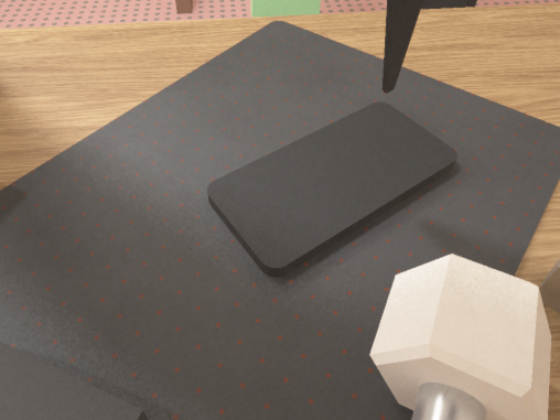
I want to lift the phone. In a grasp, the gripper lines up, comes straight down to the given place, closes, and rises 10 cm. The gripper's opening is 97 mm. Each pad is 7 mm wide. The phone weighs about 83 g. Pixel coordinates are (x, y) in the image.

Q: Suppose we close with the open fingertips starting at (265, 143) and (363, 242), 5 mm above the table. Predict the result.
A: It's held firmly, and lifts cleanly.
